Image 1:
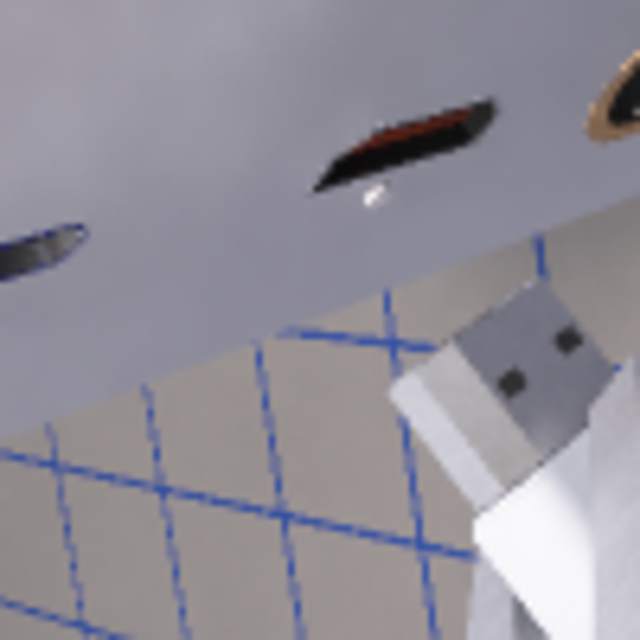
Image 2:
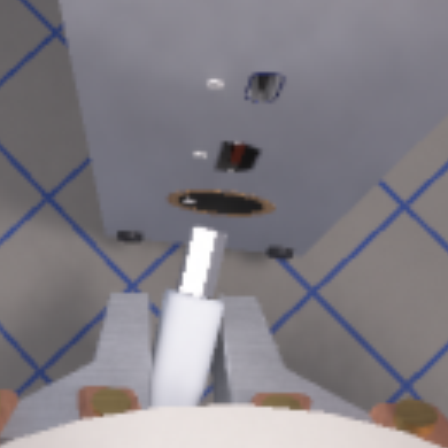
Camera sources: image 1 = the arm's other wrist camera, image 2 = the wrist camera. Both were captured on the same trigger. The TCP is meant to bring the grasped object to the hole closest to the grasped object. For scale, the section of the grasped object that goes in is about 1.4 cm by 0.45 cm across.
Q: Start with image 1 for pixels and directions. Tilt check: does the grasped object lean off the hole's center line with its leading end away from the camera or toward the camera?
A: Toward
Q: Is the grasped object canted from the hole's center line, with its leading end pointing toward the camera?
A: Yes
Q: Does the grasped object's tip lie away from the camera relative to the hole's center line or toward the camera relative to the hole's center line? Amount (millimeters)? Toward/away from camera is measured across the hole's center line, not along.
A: Away, 0.7 mm
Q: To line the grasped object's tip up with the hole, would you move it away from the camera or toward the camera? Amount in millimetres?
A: Toward, 0.7 mm
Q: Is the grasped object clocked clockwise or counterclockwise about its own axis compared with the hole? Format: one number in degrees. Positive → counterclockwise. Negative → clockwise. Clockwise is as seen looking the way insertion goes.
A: -2
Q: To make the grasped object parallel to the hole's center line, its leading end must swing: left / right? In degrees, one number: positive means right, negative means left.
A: 2
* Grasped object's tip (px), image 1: (475, 323)
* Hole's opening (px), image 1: (415, 140)
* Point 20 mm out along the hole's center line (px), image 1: (606, 397)
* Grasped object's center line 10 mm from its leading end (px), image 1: (578, 455)
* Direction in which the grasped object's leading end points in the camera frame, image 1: [-0.63, -0.77, 0.11]
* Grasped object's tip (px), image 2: (208, 231)
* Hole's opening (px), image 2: (237, 158)
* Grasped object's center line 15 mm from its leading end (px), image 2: (184, 336)
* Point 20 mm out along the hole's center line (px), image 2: (223, 296)
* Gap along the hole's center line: 11.5 mm
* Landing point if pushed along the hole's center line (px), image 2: (216, 152)
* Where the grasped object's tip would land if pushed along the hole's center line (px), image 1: (370, 178)
